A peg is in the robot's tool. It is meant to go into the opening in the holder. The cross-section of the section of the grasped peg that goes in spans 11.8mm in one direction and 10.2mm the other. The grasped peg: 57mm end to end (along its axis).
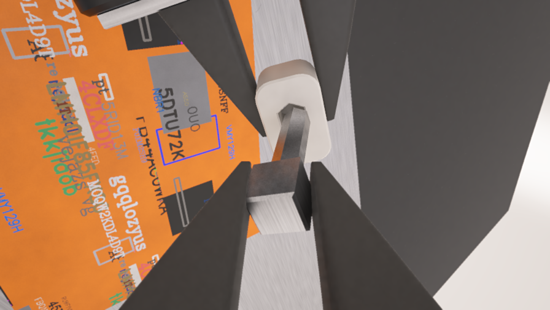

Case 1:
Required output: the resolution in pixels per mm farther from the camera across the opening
2.0
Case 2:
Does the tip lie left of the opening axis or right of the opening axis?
right
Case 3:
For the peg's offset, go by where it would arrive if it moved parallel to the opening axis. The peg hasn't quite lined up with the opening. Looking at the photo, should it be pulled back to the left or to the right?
It should be pulled back to the left.
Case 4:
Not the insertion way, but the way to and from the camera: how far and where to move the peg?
0.8 mm farther from the camera
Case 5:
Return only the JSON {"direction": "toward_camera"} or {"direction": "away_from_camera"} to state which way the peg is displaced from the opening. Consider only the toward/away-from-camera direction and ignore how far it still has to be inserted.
{"direction": "toward_camera"}
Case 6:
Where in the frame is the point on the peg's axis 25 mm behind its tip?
(290,152)
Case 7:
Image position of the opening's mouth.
(292,117)
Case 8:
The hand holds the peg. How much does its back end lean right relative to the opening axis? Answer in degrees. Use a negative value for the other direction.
-10
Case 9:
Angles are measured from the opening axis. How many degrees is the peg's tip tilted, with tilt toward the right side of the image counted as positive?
10°
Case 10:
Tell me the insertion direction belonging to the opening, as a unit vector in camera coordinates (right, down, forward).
[0.01, -0.57, 0.82]
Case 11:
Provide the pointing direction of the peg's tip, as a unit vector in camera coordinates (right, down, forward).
[0.17, -0.61, 0.77]
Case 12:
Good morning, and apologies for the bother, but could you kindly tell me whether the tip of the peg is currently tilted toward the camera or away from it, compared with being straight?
Toward
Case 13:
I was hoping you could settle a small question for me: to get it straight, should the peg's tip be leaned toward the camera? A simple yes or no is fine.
No
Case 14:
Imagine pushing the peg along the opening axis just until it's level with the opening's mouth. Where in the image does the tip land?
(297,115)
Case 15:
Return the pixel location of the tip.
(297,118)
